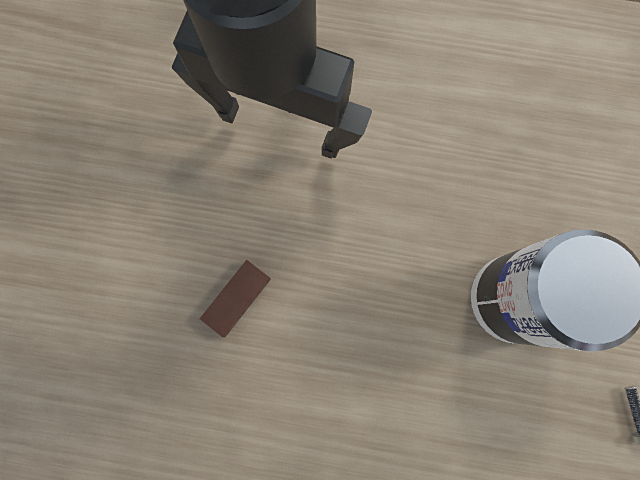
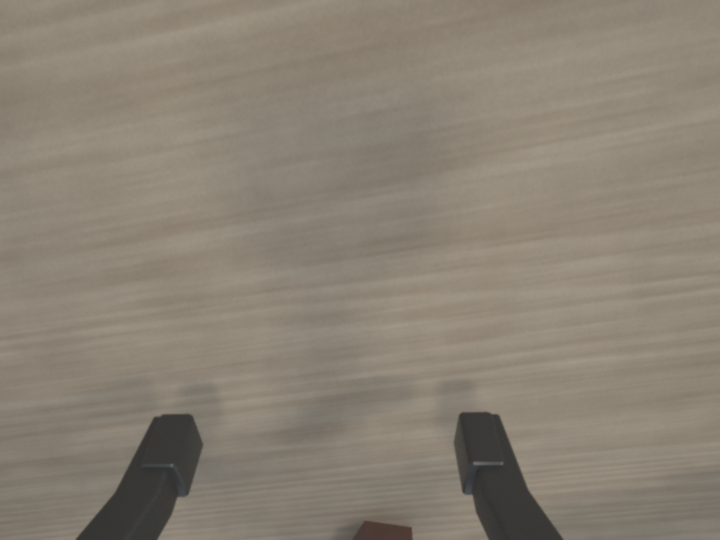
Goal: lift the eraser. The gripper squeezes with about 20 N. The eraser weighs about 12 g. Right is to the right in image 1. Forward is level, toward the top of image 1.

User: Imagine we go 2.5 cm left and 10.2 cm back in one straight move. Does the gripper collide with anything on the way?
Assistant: No.
